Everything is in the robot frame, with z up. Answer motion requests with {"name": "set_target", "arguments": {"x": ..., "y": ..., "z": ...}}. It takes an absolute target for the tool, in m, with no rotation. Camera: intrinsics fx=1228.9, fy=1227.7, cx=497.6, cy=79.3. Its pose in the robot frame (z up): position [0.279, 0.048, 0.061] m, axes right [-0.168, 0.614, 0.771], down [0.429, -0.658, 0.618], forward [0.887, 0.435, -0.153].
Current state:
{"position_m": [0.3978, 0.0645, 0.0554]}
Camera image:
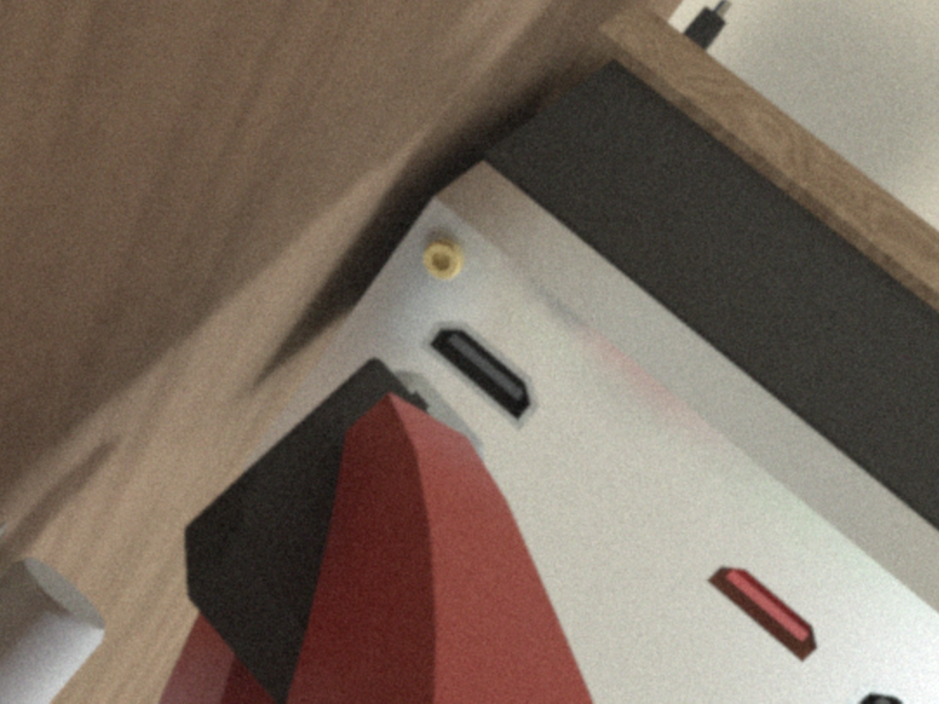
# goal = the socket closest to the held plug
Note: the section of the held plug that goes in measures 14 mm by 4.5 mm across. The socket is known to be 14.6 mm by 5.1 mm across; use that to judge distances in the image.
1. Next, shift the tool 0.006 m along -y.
{"name": "set_target", "arguments": {"x": 0.3978, "y": 0.0585, "z": 0.0554}}

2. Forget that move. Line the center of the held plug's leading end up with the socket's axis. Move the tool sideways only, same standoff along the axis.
{"name": "set_target", "arguments": {"x": 0.4009, "y": 0.0617, "z": 0.0554}}
